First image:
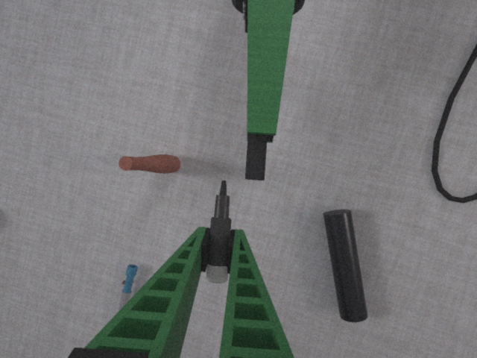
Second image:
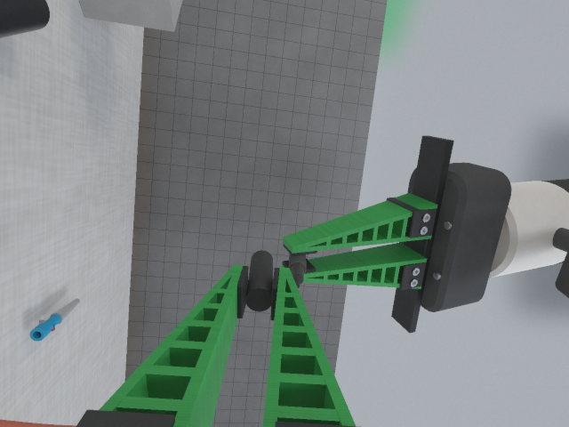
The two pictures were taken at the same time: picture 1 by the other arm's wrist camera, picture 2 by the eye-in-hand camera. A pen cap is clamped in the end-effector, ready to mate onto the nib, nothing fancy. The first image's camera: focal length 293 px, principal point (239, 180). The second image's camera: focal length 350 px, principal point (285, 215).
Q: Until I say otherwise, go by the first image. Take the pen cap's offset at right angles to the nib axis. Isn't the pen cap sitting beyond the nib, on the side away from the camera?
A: Yes

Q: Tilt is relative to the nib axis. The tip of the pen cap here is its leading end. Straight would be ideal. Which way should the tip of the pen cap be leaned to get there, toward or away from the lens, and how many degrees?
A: Toward the lens, 3.6°

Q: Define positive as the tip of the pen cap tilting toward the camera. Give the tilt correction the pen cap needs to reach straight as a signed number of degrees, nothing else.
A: 3.6

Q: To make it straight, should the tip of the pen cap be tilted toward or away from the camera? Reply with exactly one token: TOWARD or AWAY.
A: TOWARD

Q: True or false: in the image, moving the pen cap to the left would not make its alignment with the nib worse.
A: True

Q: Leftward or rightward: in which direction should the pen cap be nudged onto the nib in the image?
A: Leftward
